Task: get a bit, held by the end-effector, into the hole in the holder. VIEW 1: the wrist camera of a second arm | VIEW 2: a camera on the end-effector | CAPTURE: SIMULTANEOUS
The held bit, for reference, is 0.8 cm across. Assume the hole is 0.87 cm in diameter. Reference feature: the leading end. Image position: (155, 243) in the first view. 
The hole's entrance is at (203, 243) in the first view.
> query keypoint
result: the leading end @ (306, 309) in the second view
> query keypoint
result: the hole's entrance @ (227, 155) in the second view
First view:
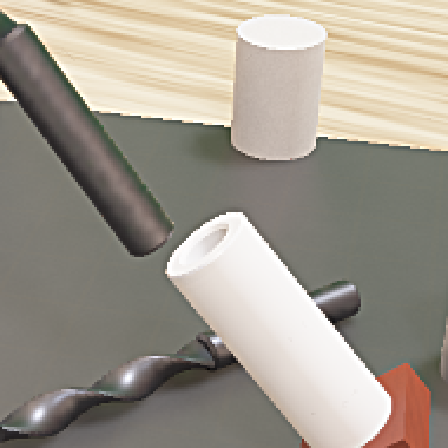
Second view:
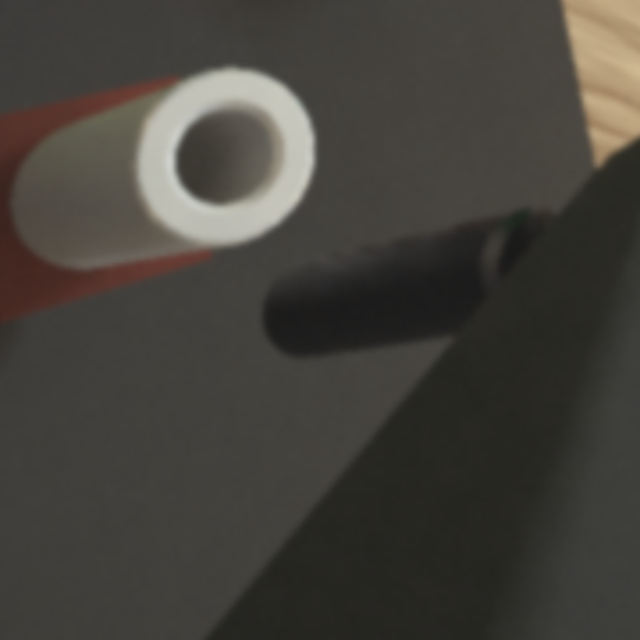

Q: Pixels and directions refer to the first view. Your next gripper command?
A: Tilt the bit's tail end 3° left, pivoting on its leading end. Move the bit 5.8 mm right and 13.2 mm away from the camera. Then push it straight in.
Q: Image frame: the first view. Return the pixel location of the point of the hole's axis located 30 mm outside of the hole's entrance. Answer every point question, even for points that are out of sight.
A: (87, 101)
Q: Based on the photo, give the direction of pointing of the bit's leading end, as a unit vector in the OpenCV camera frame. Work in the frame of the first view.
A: [0.58, 0.78, 0.24]
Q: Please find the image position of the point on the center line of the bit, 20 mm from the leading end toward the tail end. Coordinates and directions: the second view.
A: (415, 288)
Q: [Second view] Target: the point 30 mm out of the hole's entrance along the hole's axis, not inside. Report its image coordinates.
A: (362, 118)
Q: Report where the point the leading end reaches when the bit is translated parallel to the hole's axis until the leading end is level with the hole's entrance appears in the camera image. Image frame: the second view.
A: (265, 312)
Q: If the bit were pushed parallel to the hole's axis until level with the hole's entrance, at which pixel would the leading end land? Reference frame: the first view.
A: (193, 289)
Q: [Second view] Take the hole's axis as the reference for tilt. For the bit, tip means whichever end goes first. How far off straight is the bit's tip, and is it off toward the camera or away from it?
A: 2°, toward the camera
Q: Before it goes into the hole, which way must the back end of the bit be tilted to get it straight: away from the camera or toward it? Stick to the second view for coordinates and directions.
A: The back end must be tilted 2° toward the camera.
